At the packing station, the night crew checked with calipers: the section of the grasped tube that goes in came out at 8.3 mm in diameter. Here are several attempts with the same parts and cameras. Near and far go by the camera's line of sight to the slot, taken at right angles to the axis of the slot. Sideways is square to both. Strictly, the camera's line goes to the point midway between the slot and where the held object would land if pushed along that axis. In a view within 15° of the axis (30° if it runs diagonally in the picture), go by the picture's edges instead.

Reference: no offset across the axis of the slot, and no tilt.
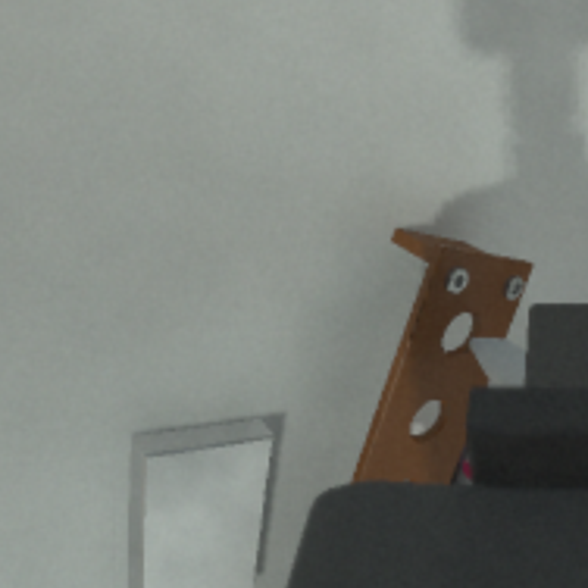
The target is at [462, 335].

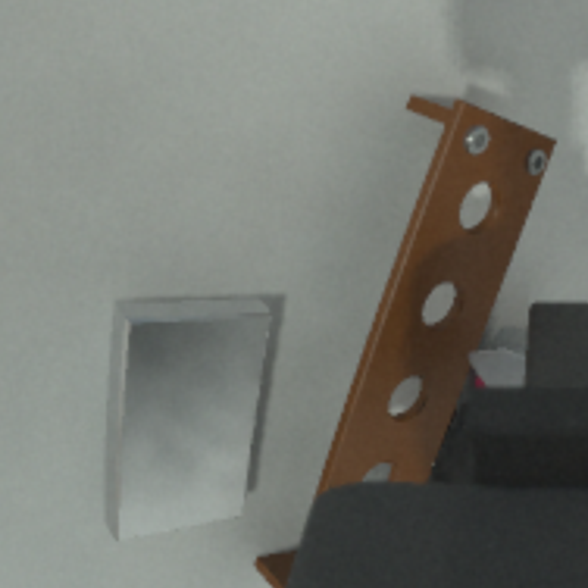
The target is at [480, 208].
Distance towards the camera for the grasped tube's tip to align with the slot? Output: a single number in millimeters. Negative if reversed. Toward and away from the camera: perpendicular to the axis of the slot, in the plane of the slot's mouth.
17

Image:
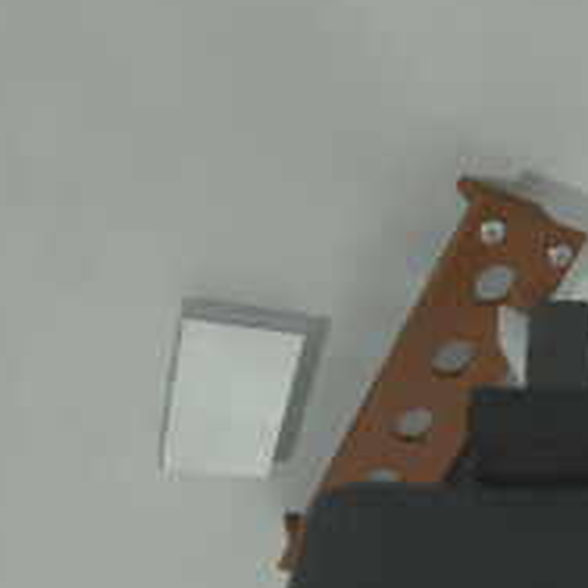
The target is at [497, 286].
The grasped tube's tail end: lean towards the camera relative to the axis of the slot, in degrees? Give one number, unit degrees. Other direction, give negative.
-6

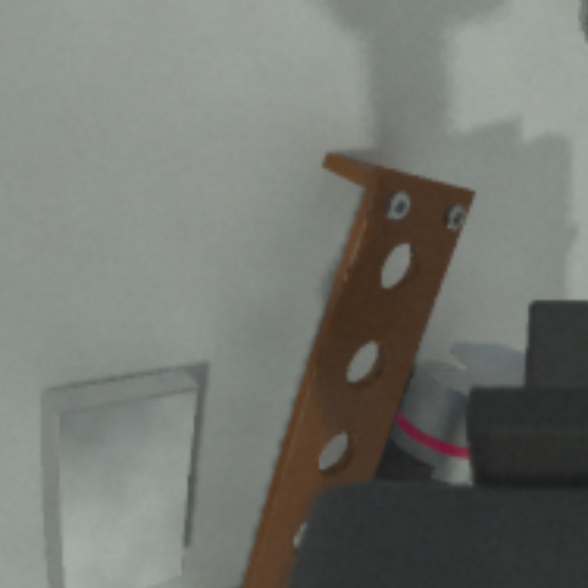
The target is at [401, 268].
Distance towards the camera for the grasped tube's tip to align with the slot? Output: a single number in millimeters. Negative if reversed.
10
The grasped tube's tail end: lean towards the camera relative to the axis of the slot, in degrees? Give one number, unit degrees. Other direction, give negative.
-19

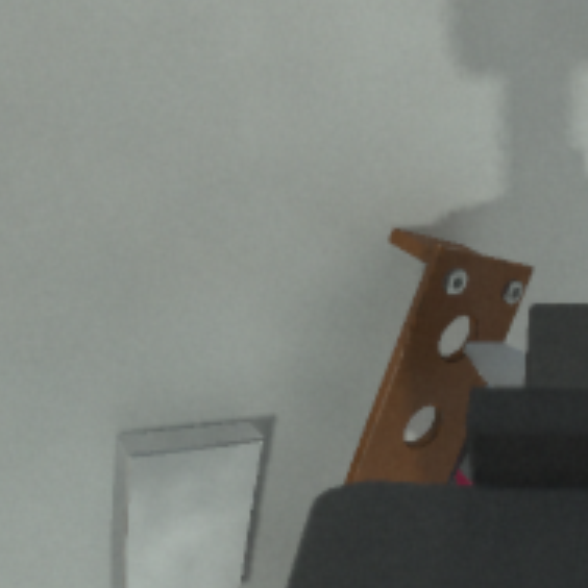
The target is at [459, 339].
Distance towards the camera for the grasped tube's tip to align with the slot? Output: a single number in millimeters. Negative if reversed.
2
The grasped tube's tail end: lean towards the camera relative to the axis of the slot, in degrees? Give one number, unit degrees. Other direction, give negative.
-3

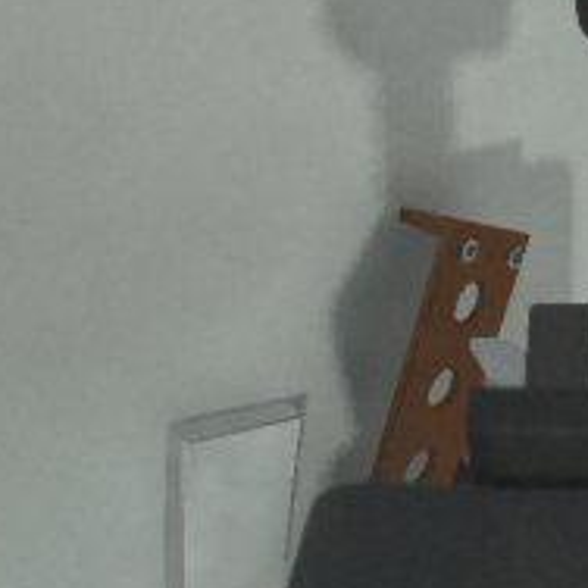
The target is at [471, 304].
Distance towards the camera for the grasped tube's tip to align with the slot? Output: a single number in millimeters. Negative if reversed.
-7
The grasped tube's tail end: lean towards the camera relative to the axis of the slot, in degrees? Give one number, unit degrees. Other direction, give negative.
5

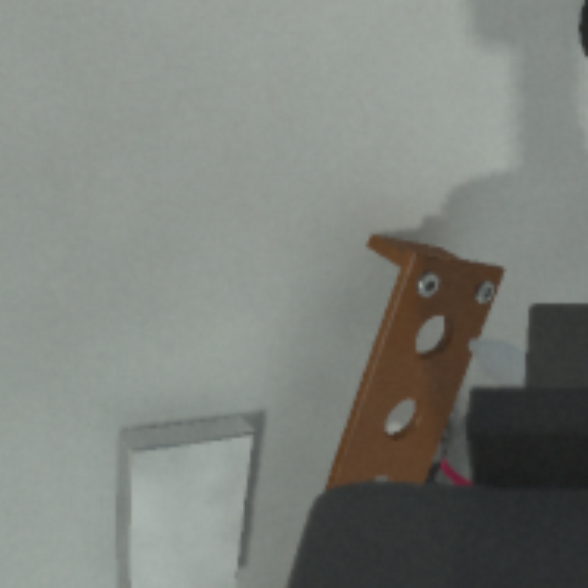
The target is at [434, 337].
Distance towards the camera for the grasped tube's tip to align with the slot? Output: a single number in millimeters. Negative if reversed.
-2
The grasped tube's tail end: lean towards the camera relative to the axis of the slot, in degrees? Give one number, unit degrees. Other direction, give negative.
0

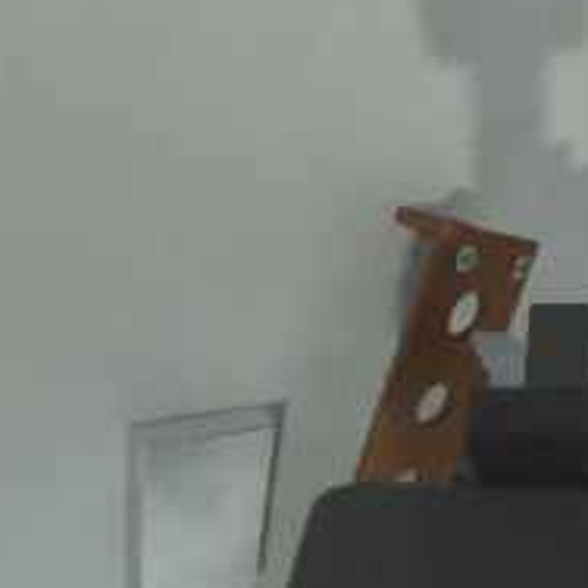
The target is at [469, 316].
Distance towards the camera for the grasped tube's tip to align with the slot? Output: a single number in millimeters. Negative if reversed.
3
